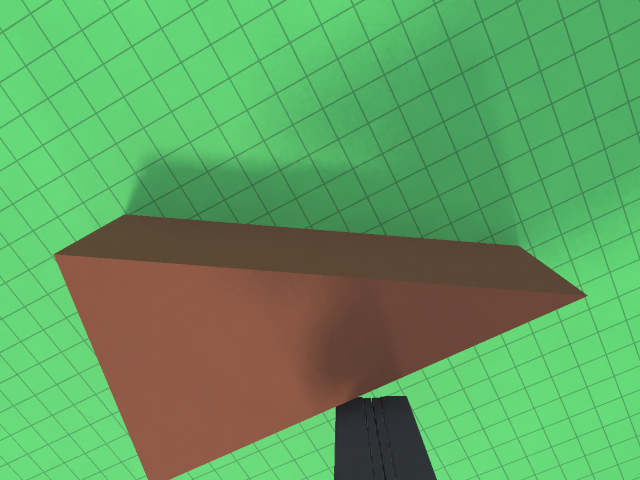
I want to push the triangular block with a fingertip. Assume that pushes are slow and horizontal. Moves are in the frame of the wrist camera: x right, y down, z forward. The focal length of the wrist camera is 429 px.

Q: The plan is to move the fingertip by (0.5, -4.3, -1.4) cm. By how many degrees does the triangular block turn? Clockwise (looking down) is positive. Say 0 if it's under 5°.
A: -35
